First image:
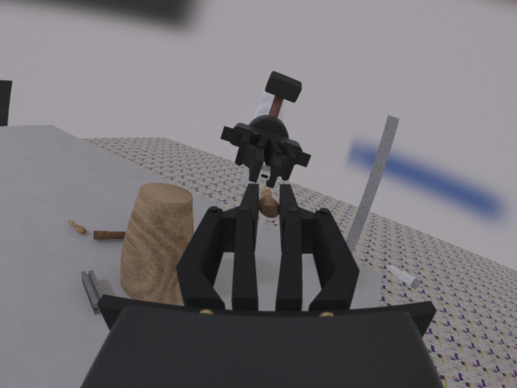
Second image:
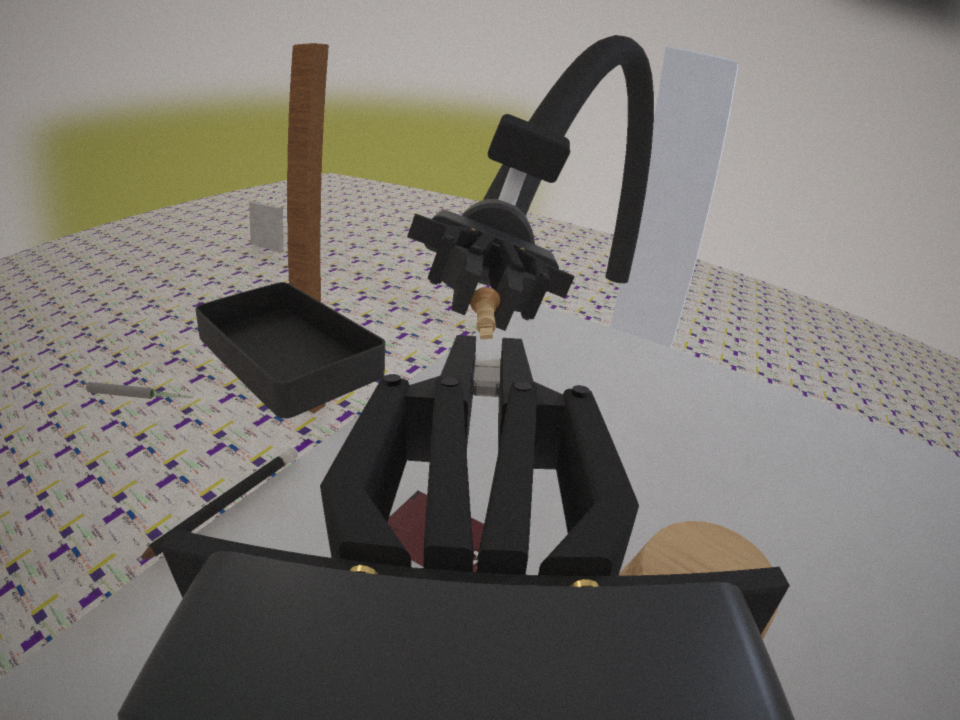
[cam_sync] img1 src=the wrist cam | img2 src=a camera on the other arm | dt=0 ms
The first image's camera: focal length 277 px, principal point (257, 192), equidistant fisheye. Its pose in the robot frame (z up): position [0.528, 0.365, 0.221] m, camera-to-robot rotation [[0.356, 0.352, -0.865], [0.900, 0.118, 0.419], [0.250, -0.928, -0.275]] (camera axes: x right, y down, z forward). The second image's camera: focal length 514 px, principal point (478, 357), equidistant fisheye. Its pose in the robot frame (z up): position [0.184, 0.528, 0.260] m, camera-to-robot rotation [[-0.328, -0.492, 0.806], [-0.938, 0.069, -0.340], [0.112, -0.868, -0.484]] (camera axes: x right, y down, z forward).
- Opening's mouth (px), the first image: (264, 176)
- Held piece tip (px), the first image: (265, 189)
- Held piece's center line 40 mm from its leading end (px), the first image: (269, 208)
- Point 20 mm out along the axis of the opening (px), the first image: (264, 184)
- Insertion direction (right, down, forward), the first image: [0.04, -0.38, 0.92]
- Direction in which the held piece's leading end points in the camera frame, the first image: [-0.04, -0.30, 0.95]
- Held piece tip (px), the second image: (486, 337)
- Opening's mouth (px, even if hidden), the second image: (487, 360)
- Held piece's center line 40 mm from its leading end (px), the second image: (484, 299)
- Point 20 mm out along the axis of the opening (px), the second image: (489, 339)
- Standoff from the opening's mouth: 25.5 mm
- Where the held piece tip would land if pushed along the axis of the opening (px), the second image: (484, 362)
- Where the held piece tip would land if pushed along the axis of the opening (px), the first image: (265, 177)
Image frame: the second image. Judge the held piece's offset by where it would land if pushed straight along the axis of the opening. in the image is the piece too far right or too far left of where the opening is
too far left
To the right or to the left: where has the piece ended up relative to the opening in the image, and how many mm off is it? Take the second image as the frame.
To the left, 1.1 mm
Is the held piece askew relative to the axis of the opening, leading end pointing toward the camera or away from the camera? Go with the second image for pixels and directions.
Away
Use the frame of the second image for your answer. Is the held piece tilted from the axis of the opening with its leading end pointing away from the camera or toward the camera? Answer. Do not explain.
Away
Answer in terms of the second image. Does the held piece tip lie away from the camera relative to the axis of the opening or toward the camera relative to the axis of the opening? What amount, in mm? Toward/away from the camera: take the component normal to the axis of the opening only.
Away, 1.0 mm
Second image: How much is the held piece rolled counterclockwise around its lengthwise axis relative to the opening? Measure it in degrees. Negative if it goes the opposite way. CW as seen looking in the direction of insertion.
-8
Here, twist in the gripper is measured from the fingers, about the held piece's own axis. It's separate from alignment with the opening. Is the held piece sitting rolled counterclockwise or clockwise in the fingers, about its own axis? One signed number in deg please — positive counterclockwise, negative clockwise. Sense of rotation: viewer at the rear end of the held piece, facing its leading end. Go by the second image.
-26
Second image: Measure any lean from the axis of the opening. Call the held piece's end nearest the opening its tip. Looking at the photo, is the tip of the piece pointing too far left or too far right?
It's pointing too far right.
